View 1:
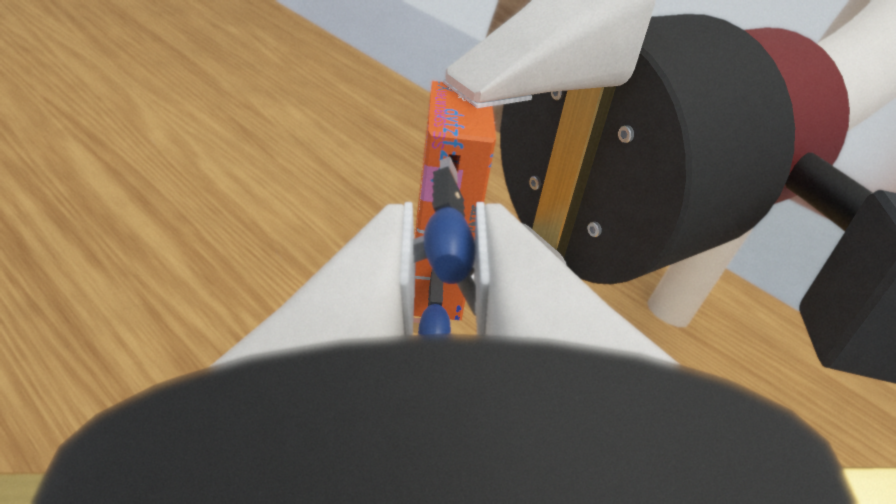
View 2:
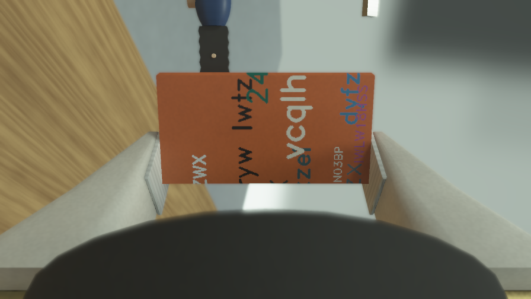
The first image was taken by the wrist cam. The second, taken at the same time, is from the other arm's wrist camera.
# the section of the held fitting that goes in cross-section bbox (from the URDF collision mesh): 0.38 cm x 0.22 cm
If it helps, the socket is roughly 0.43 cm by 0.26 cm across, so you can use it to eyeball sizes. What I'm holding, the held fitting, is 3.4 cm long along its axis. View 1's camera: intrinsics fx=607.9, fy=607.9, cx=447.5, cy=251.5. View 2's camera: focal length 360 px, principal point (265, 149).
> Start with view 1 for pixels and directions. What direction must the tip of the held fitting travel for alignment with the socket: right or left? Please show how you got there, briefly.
Leading end at (448, 165), socket at (453, 163)
Gap along the axis ≈ 15.4 mm
Pushed straight in, it lands at (448, 131)
Its miss has a component of 4.5 px left
Scale that way ≈ 4.4 px/mm
Offset = 4.5 / 4.4 = 1.0 mm
=> Right

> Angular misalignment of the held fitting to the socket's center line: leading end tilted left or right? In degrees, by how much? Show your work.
Leading end at (448, 165)
30 mm back along its center line: (449, 253)
If it were straight, that would be at (447, 256)
The difference has a component of 2.4 px right
At about 6.11 px/mm, that's 2.4 / 6.11 = 0.4 mm
Its back end leans asin(0.4 / 30) = 1° that way, so its leading end points left
=> 1 deg left

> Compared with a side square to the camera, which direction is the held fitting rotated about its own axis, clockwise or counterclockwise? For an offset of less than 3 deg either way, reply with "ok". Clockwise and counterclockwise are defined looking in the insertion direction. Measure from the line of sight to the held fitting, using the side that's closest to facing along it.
Counterclockwise

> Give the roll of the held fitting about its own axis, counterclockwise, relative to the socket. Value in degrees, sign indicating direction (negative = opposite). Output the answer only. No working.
30

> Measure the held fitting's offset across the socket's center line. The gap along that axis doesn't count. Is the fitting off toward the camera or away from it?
toward

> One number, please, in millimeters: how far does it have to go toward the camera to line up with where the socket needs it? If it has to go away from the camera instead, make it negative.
-8.0 mm

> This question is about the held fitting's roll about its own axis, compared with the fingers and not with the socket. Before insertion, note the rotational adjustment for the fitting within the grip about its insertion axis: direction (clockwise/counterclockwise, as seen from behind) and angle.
Clockwise, 23°

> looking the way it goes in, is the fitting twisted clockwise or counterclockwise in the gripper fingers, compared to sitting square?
counterclockwise

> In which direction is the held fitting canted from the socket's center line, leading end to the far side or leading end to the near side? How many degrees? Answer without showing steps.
1 deg to the far side
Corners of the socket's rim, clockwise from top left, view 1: (448, 154), (460, 155), (457, 172), (446, 170)
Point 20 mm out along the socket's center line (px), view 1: (453, 211)
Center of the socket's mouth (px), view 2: (340, 72)
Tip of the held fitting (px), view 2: (369, 16)
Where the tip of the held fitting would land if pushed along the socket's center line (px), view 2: (366, 72)

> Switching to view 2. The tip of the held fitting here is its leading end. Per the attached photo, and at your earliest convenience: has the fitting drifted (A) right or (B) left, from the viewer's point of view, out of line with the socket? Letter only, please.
A
